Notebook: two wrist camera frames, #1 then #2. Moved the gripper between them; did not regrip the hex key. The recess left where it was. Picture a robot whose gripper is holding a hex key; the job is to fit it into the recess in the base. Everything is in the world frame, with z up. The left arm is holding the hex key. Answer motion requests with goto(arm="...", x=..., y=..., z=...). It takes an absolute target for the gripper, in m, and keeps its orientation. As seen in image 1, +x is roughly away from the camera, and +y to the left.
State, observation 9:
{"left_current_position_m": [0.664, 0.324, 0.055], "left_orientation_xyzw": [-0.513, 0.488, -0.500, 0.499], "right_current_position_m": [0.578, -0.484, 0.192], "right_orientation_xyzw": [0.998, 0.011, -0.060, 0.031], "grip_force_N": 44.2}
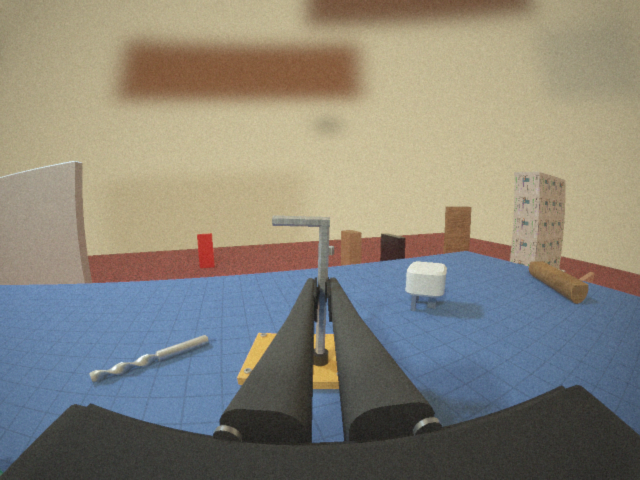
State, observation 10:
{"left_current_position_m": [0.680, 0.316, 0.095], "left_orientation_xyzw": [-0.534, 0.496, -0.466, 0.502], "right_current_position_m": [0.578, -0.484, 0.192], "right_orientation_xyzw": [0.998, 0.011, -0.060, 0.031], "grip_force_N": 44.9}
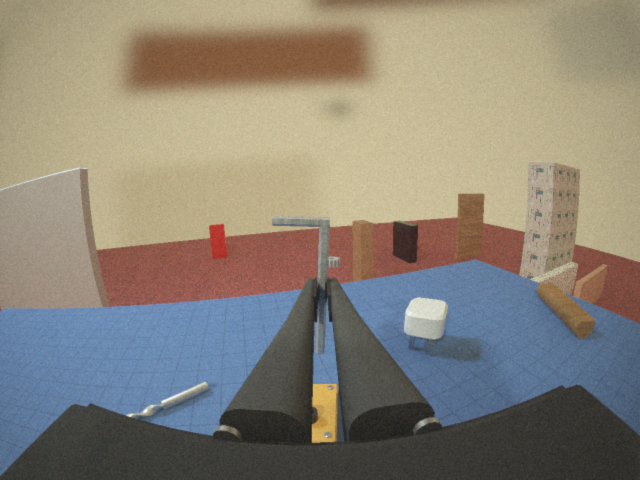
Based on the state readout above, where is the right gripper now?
[0.578, -0.484, 0.192]
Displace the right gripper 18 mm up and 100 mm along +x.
goto(arm="right", x=0.678, y=-0.484, z=0.210)
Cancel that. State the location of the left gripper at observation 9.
[0.664, 0.324, 0.055]
